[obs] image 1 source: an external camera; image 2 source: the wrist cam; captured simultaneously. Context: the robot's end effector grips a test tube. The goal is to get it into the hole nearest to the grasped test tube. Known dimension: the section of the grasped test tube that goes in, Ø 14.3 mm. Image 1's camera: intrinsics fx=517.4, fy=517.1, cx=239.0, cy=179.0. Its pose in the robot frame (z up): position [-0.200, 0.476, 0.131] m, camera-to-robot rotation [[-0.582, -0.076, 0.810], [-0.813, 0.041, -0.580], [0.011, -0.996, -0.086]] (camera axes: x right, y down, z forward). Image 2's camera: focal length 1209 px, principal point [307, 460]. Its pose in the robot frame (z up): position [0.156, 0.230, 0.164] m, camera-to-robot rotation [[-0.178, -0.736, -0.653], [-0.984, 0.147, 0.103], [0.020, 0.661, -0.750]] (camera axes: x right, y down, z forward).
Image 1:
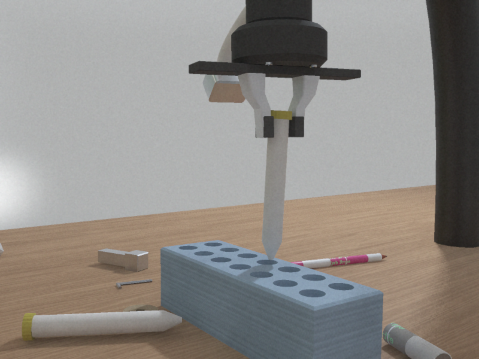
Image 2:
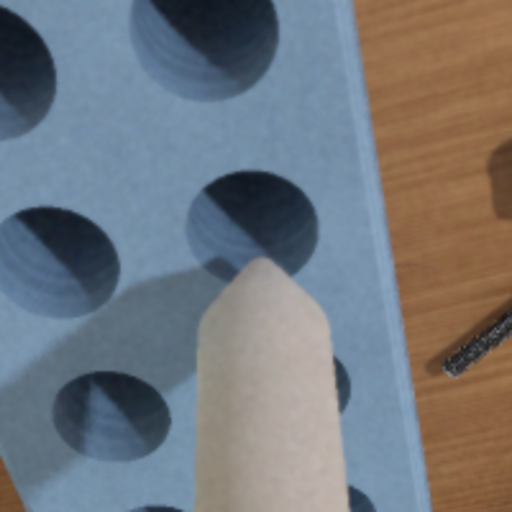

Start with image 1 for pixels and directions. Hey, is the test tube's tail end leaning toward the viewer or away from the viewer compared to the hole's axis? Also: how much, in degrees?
0 degrees

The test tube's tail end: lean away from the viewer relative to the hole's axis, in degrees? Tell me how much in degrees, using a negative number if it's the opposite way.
0

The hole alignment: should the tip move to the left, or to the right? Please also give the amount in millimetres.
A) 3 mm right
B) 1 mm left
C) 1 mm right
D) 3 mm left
D

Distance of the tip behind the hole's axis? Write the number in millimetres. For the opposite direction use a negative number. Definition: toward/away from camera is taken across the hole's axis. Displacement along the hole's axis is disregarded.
-3

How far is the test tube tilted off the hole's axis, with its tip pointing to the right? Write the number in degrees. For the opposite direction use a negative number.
-2

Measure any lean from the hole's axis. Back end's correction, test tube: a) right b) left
b
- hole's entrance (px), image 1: [267, 262]
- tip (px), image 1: [270, 259]
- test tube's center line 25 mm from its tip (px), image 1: [272, 224]
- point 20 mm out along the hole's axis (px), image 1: [267, 234]
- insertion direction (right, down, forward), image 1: [-0.01, 1.00, 0.09]
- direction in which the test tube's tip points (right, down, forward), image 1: [-0.05, 0.99, 0.10]
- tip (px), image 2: [261, 270]
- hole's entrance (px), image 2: [252, 230]
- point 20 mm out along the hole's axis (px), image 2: [249, 330]
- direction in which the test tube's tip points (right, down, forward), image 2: [-0.05, -0.68, 0.73]
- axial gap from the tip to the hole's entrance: 3 mm
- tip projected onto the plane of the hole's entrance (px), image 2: [261, 257]
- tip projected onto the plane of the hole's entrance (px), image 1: [270, 263]

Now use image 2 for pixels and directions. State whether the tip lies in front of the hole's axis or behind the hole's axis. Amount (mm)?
4 mm behind

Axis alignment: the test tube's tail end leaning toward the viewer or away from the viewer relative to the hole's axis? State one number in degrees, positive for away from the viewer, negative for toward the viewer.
+1

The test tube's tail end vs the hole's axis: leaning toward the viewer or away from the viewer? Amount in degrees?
1 degree away
